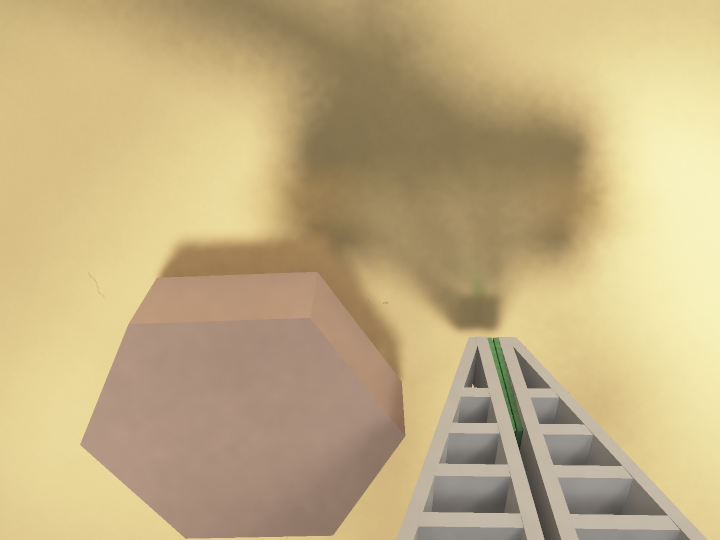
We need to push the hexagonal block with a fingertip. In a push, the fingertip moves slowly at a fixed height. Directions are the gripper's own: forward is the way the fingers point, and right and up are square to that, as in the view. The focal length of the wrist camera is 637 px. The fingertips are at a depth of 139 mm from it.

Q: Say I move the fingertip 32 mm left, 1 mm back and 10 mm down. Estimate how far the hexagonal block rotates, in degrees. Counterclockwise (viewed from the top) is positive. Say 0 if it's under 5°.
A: 0
